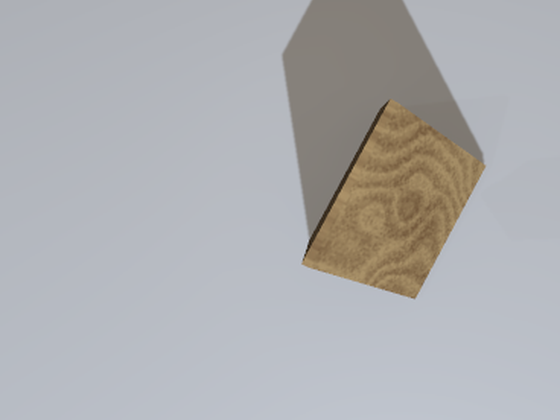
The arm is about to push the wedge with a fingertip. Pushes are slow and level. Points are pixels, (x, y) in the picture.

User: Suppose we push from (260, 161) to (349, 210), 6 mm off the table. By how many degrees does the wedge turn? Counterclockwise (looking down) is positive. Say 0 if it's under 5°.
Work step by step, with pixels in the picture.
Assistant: In the picture, it goes mostly right.
The center of mass is at (384, 197).
The push's line passes below the center of mass.
Pushing right, below the center of mass, turns it counterclockwise.
Answer: 15
